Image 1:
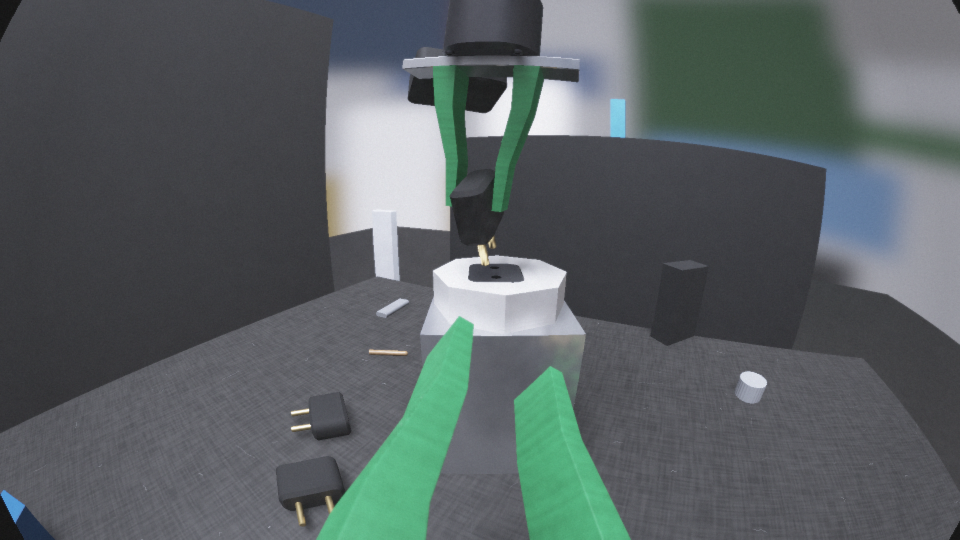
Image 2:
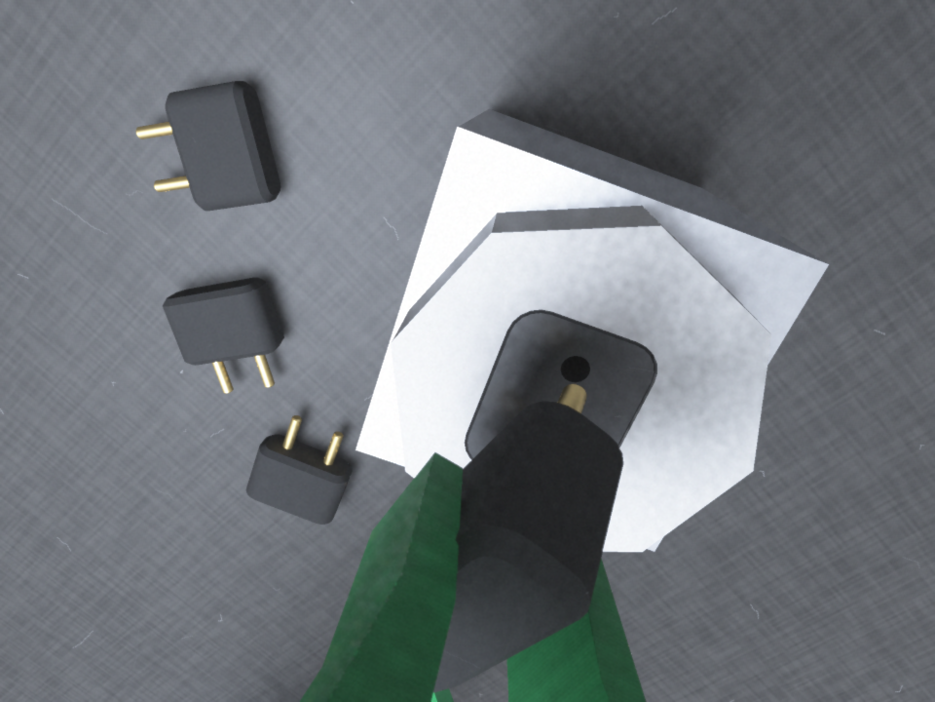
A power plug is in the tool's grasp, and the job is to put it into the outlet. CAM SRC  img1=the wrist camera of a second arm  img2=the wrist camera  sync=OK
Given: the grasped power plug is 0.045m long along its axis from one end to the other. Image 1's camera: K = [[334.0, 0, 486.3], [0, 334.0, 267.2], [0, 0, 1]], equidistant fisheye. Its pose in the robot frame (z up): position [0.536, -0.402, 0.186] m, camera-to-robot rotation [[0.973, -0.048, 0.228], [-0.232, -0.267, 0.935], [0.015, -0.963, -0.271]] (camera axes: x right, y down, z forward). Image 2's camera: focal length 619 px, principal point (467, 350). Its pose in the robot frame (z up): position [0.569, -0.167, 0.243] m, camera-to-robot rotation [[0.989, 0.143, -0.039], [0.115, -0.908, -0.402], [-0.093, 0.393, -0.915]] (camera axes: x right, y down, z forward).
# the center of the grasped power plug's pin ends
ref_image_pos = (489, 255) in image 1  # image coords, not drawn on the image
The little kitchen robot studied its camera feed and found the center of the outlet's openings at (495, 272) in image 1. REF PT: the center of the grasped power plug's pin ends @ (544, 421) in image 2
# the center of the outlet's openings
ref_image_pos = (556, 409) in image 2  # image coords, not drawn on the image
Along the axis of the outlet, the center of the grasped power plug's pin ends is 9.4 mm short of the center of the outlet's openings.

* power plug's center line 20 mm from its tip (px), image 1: (483, 223)
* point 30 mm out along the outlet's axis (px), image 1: (496, 219)
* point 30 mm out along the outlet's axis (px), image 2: (564, 501)
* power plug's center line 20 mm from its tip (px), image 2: (512, 497)
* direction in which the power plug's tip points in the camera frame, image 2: [0.35, -0.52, 0.78]
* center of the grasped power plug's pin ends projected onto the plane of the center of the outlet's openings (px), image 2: (543, 398)
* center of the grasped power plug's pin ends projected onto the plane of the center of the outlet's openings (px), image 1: (489, 271)
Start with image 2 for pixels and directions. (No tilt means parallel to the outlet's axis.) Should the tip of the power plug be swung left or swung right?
It should be swung left.
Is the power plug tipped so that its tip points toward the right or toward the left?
Its tip points toward the right.
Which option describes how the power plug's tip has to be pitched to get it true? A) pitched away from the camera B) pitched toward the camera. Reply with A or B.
A
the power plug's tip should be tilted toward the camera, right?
no
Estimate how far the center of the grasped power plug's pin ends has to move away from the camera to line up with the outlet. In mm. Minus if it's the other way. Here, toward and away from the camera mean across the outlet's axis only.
2.7
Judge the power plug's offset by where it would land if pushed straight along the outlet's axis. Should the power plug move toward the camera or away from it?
away
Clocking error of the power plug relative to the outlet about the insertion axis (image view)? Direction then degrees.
CW 16 deg
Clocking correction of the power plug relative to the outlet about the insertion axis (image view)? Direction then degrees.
CCW 16 deg
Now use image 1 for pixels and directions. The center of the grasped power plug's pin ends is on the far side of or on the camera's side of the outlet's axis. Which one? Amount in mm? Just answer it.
1.2 mm to the far side
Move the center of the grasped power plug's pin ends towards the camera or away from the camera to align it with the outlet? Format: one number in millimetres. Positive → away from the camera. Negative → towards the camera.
-1.2
